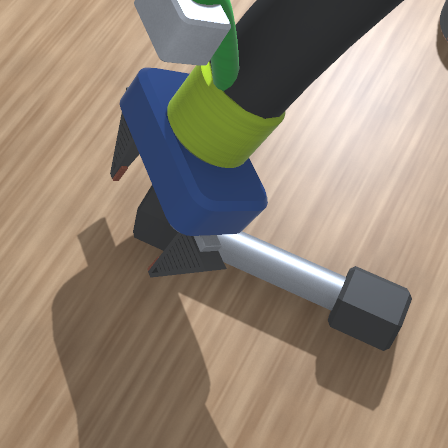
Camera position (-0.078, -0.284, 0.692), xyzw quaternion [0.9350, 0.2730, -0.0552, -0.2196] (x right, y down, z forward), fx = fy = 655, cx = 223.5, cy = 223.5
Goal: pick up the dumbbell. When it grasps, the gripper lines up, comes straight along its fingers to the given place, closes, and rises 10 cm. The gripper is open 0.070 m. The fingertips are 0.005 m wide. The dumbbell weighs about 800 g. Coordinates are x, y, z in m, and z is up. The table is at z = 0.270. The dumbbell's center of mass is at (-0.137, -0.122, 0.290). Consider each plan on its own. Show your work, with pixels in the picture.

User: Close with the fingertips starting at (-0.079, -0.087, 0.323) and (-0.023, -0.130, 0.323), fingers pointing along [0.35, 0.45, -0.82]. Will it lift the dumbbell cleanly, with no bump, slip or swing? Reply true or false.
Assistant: Open fingertips: (382, 246) and (435, 351)
Their height above the table: 0.053 m
Way in: clear.
Between the pads: nothing. They close 0.014 m short of it.
Answer: false

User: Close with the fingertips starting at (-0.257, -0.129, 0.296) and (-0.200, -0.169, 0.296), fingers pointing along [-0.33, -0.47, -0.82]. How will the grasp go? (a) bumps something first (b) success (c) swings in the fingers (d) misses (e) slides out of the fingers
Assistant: Open fingertips: (115, 181) and (149, 268)
Their height above the table: 0.026 m
Way in: clear.
The fingers overlap it by 0.019 m from their tips.
They meet a corner or a slope.
That's too steep for friction to hold.
Answer: e

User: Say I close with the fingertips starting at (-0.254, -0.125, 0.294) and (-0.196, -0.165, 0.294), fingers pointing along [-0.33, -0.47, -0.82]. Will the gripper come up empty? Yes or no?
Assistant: Open fingertips: (123, 180) and (157, 267)
Their height above the table: 0.024 m
Way in: clear.
The fingers overlap it by 0.022 m from their tips.
They meet a corner or a slope.
That's too steep for friction to hold.
Answer: Yes
